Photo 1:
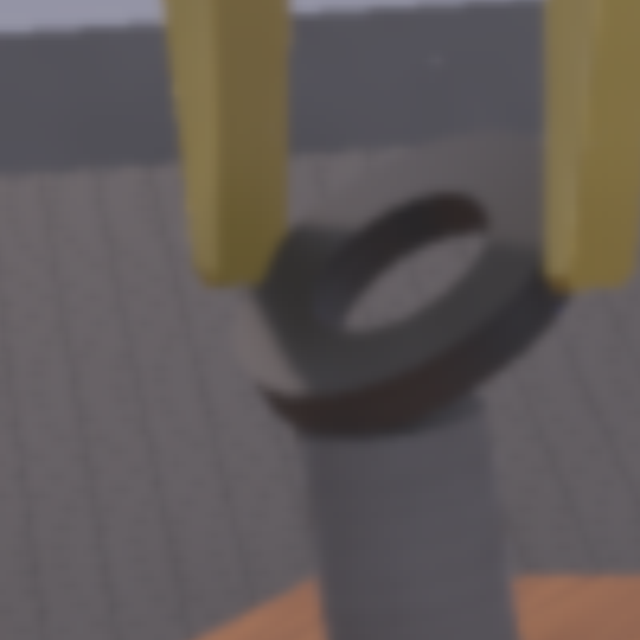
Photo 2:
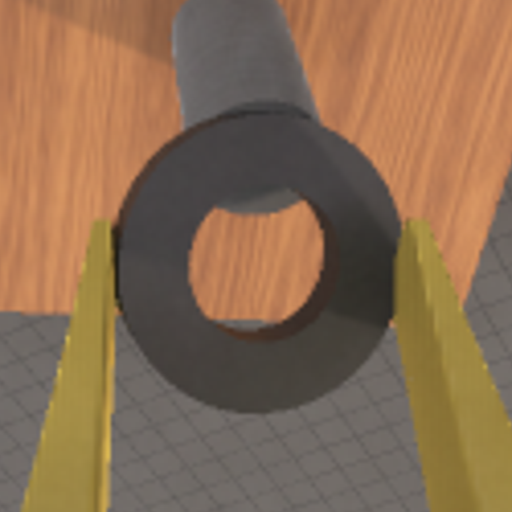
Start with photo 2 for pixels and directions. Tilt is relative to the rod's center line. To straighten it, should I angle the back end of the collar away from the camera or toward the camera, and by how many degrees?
Away from the camera, 27 degrees
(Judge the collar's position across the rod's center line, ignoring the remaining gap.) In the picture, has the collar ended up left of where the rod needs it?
Yes
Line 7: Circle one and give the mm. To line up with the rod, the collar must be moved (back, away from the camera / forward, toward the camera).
Forward, toward the camera, 7.6 mm
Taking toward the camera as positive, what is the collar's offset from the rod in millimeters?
-7.6 mm
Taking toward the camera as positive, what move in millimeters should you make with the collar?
7.6 mm
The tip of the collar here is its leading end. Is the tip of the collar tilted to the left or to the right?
The tip is tilted to the left.
